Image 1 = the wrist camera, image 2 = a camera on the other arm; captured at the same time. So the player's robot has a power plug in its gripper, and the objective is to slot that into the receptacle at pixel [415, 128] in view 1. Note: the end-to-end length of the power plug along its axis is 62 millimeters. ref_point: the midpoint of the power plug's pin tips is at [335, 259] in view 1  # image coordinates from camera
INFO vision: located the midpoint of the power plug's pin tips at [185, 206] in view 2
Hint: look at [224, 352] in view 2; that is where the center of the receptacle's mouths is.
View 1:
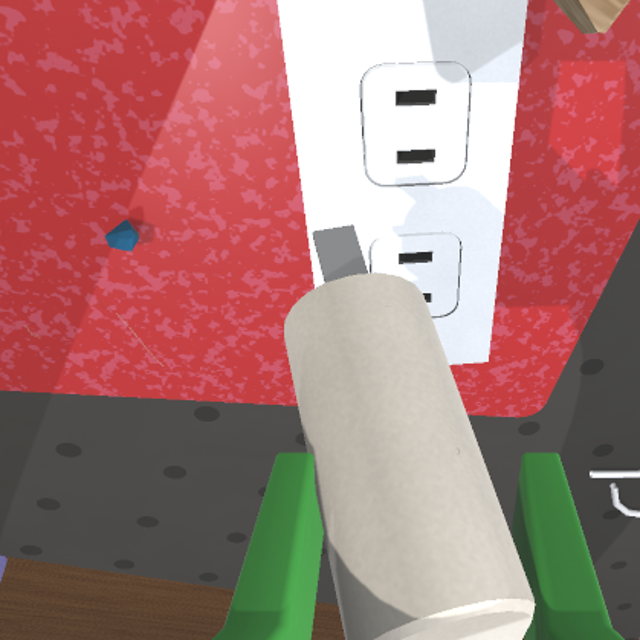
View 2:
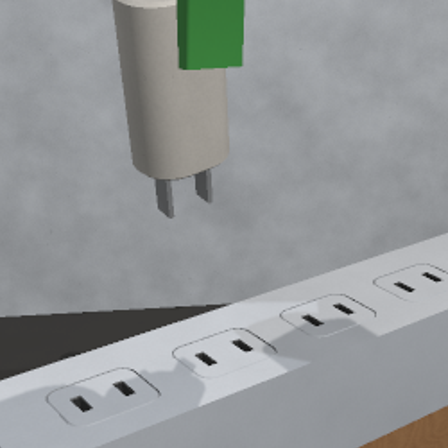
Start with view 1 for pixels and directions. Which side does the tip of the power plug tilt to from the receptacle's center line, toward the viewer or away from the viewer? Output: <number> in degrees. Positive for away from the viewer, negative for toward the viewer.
-8
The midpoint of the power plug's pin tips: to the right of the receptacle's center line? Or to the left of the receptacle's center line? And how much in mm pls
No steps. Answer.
left, 16.8 mm
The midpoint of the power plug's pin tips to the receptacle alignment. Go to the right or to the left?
right
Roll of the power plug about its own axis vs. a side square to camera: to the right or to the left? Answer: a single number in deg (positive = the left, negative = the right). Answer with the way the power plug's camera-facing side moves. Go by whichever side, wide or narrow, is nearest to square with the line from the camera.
-7
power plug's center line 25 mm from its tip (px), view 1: [370, 385]
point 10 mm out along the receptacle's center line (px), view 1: [421, 154]
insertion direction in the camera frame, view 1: [-0.10, -0.71, 0.69]
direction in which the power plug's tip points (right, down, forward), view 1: [-0.26, -0.78, 0.57]
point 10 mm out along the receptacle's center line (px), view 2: [223, 321]
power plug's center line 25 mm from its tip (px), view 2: [178, 125]
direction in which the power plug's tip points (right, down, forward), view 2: [0.00, 0.74, 0.67]
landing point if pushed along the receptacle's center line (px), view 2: [192, 330]
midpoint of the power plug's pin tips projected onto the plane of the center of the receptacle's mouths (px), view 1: [330, 133]
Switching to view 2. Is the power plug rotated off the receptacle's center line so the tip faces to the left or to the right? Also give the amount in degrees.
right, 1°
